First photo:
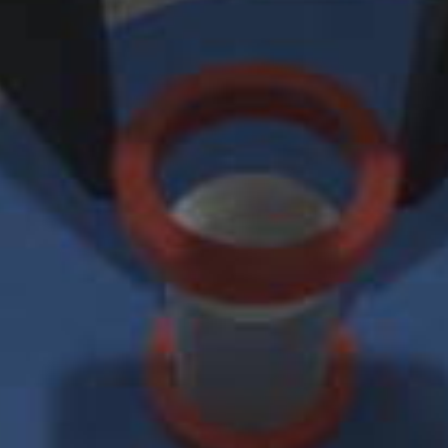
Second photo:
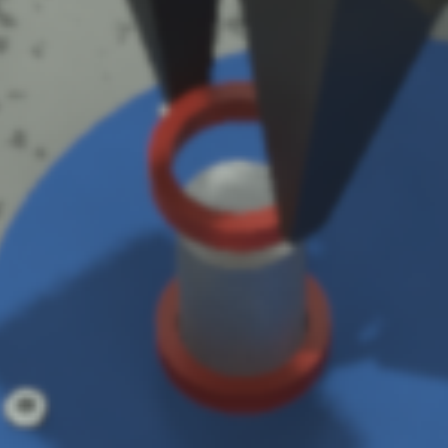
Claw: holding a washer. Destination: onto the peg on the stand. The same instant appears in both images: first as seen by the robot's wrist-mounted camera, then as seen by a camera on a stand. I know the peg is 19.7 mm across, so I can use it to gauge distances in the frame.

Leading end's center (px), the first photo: [255, 194]
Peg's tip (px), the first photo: [253, 244]
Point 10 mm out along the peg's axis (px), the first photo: [255, 193]
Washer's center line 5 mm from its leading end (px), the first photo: [256, 166]
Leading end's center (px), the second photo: [240, 178]
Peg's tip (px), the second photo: [240, 215]
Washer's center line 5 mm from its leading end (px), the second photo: [240, 158]
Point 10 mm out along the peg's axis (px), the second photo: [239, 176]
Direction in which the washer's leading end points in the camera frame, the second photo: [-0.02, 0.55, 0.83]
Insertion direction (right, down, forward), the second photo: [-0.02, 0.55, 0.83]
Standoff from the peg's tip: 0.0095 m
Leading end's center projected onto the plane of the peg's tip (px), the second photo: [241, 215]
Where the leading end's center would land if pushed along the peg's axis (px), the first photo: [254, 243]

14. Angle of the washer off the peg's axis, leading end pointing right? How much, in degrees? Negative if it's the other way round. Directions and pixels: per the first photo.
0

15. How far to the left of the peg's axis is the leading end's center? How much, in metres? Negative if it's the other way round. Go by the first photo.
0.0000
